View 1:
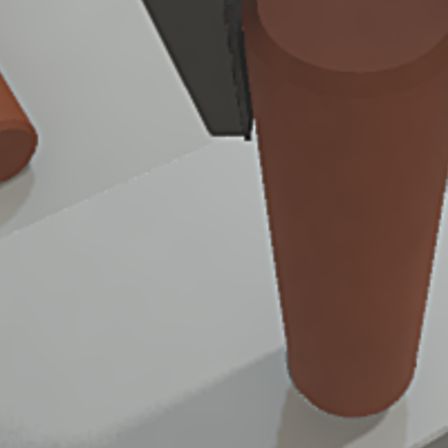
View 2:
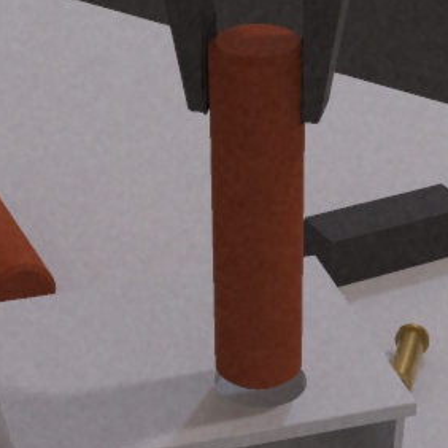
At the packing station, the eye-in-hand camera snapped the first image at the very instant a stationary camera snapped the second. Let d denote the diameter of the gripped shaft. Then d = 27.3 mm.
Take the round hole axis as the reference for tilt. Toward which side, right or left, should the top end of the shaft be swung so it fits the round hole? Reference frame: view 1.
right
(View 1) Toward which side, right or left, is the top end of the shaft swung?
left
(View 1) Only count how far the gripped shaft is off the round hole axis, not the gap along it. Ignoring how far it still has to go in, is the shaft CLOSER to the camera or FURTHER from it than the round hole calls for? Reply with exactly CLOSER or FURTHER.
CLOSER
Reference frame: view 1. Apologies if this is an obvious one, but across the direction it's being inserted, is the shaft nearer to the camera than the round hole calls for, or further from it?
nearer
